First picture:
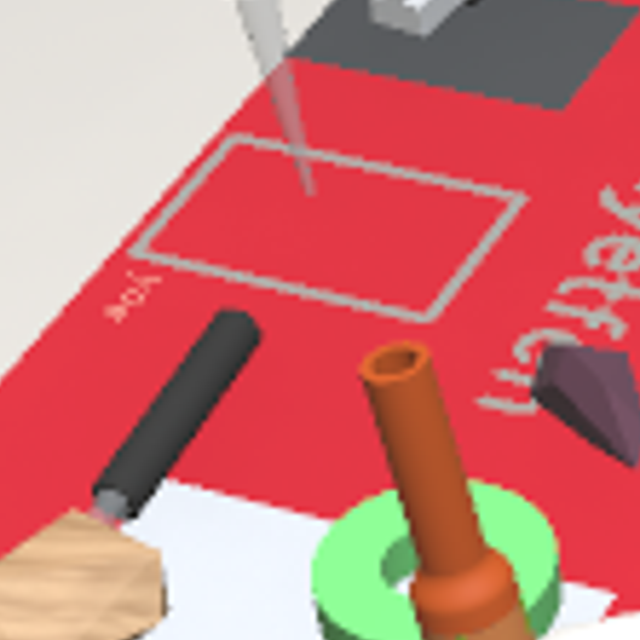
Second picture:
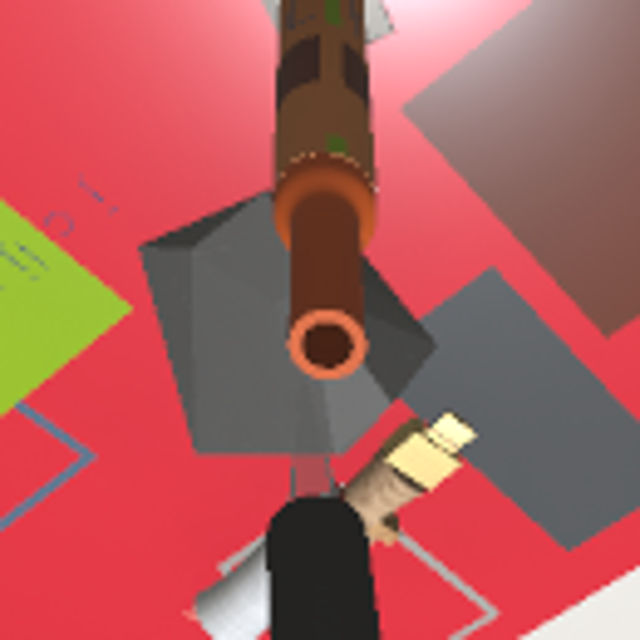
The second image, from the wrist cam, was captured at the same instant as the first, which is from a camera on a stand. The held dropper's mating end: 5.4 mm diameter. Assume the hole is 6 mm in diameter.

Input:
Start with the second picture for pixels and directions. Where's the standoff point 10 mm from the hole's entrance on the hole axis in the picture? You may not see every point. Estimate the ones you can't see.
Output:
(328, 390)
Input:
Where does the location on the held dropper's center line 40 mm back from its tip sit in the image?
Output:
(322, 605)
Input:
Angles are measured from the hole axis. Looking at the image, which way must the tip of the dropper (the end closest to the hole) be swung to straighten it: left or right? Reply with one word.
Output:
right
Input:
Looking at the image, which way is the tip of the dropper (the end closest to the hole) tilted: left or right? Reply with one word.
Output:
left
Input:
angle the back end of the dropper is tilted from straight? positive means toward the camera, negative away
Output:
+4.2°
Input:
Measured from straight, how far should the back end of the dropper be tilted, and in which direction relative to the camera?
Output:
4.2°, away from the camera
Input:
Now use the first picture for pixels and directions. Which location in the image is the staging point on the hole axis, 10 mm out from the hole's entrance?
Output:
(373, 294)
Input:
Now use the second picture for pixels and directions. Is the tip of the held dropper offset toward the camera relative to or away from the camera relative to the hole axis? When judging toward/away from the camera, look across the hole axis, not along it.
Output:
toward
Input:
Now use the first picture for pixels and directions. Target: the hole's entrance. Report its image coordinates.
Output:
(394, 361)
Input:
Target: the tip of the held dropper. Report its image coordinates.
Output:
(310, 194)
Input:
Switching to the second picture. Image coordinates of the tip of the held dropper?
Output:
(304, 386)
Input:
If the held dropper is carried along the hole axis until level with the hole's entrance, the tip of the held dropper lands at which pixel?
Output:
(304, 284)
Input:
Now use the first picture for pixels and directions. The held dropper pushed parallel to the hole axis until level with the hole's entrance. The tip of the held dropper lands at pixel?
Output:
(356, 343)
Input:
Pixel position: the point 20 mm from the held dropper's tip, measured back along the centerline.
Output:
(269, 46)
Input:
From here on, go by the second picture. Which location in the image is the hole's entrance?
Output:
(327, 345)
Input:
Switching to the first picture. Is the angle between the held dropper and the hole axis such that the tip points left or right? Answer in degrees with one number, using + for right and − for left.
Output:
-1.6
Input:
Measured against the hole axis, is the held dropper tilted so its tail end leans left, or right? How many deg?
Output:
right, 1.6°
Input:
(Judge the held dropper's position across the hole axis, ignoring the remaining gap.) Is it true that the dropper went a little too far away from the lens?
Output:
Yes
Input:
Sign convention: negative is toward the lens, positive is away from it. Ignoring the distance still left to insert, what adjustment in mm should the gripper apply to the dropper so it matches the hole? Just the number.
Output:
-7
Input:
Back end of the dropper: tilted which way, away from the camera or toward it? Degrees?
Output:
Away from the camera, 4.5°
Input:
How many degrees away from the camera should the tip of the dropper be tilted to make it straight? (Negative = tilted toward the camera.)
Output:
4.5°
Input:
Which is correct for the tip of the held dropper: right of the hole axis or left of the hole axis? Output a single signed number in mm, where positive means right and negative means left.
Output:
-4
